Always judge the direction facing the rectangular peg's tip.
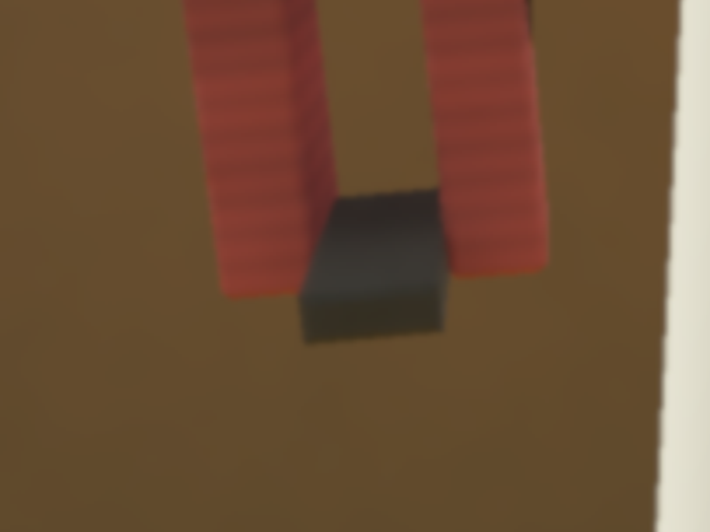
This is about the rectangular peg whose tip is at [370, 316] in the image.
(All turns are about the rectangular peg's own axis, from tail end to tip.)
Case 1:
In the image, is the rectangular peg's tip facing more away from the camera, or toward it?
Toward
